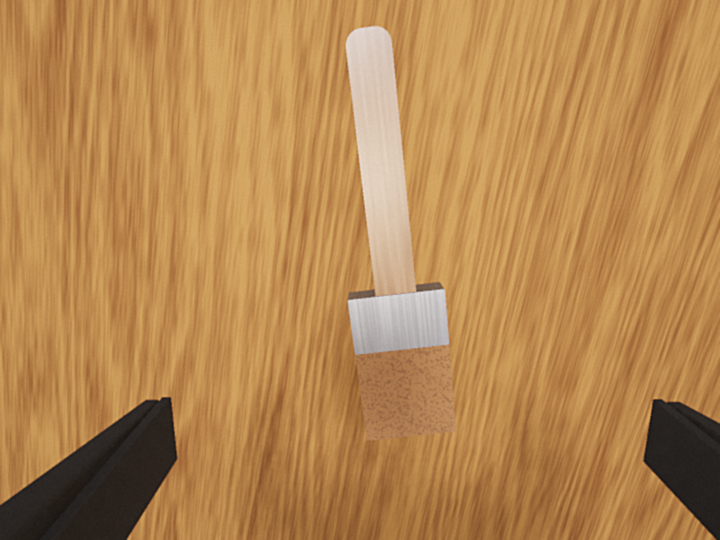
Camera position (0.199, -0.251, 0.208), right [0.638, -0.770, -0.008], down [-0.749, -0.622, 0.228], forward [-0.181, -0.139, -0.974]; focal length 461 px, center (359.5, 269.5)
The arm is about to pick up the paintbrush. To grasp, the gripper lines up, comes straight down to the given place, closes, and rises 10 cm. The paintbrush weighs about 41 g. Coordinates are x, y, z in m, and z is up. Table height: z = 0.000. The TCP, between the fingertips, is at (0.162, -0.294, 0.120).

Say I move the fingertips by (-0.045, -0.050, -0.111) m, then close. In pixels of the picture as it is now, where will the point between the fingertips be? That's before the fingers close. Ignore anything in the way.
(404, 423)

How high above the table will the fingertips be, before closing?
0.008 m

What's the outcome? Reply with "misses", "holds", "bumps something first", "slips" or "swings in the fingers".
holds
